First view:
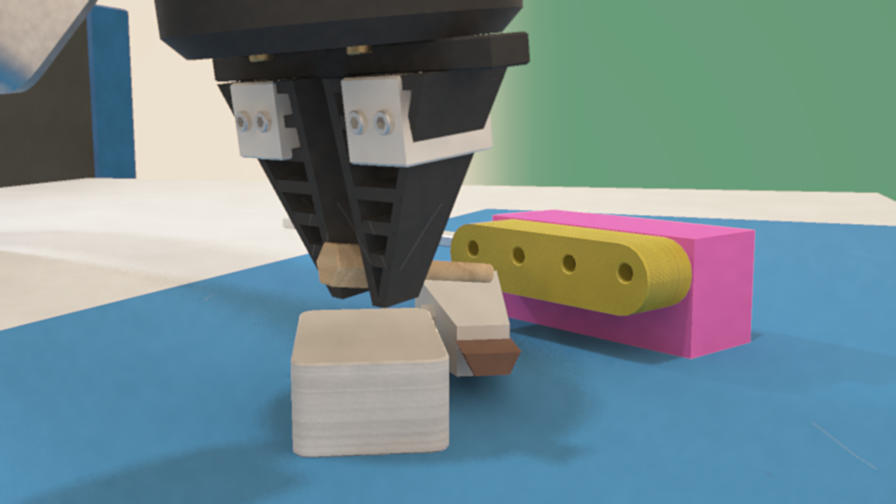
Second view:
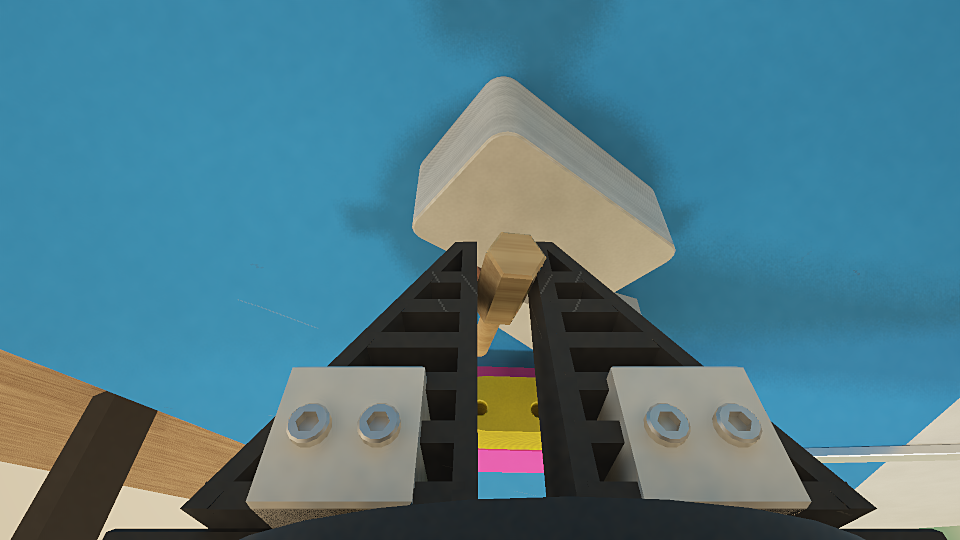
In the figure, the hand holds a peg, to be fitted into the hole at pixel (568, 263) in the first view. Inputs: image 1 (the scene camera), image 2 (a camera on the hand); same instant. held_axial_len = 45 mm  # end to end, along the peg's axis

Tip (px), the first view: [488, 273]
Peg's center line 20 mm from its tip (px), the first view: [421, 269]
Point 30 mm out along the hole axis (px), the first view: [496, 274]
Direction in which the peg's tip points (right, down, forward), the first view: [0.80, 0.06, 0.60]
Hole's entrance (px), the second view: [538, 409]
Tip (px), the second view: [479, 347]
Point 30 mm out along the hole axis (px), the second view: [555, 373]
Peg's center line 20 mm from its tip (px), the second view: [492, 315]
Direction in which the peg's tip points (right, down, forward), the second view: [-0.14, 0.50, 0.86]
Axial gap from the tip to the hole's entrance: 57.1 mm
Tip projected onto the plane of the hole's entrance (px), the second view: [468, 425]
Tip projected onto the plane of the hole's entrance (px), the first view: [636, 251]

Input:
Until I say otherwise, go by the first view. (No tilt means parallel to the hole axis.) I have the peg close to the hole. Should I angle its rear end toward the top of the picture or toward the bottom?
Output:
Bottom

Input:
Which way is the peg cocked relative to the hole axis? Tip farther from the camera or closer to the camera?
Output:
Closer

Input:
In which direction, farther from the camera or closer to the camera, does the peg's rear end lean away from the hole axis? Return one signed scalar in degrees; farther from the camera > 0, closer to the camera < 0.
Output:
2.4

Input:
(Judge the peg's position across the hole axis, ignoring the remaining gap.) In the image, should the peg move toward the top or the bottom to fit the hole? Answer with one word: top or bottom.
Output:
bottom

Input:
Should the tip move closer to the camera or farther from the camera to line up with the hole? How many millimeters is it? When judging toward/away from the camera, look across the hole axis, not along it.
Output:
26.8 mm farther

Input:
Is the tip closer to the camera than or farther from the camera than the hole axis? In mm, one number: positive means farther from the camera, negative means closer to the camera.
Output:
-26.8

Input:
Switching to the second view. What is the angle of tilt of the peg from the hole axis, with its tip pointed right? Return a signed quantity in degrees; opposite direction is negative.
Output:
-6.8
